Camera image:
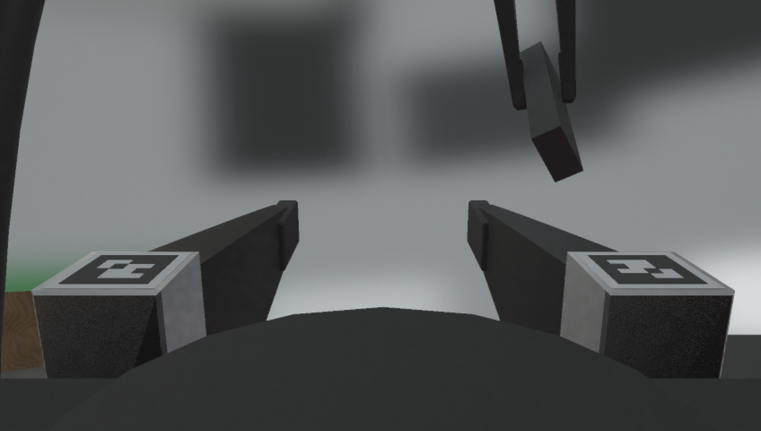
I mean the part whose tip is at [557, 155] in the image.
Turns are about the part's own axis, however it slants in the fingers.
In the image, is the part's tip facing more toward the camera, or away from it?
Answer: toward
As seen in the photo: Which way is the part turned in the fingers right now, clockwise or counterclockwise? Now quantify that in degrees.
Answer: counterclockwise, 19°
